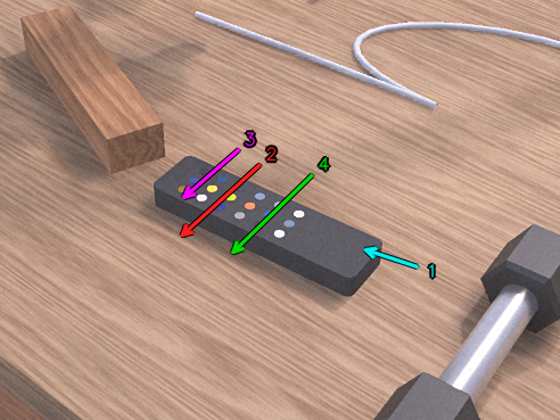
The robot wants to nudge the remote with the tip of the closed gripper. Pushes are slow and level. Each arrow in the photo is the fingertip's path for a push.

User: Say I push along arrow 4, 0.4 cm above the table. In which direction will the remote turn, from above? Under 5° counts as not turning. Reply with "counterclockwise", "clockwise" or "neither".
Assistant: counterclockwise
